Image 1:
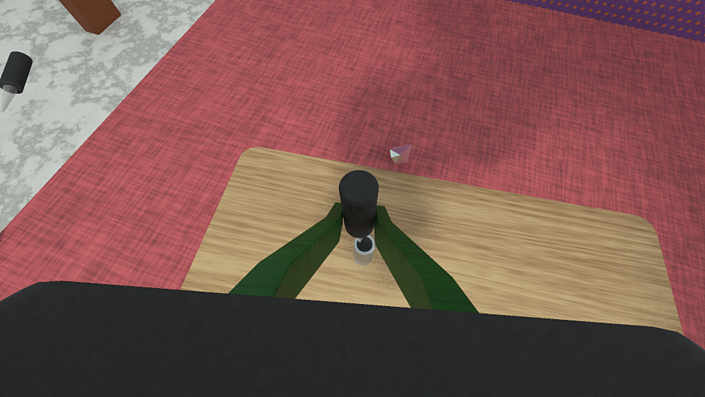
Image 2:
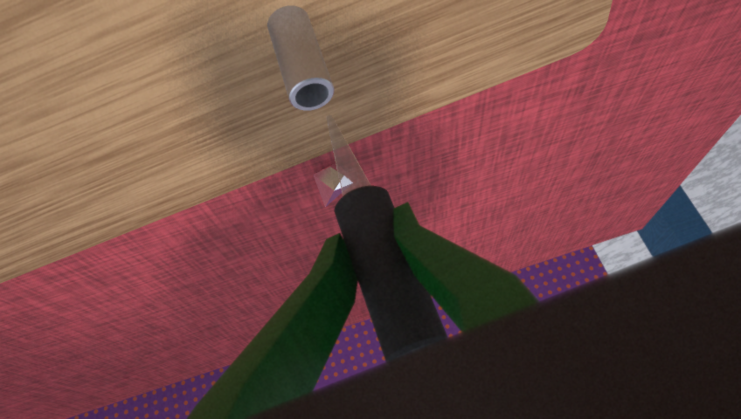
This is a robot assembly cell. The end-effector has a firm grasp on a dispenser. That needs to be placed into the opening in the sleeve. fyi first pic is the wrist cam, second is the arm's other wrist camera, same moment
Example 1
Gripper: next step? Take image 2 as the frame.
Shift the dispenser 2.8 mm left and 2.6 mm away from the camera. Then guide it straight in.
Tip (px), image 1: [359, 240]
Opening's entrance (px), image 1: [364, 243]
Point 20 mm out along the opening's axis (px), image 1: [366, 234]
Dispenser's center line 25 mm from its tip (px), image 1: [359, 227]
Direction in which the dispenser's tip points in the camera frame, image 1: [0.02, 0.41, 0.91]
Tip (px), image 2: [329, 117]
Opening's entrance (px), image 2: [312, 95]
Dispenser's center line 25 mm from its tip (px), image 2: [354, 185]
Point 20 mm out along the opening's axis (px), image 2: [328, 147]
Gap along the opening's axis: 11.8 mm
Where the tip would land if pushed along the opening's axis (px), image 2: [319, 87]
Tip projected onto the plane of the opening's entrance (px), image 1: [359, 246]
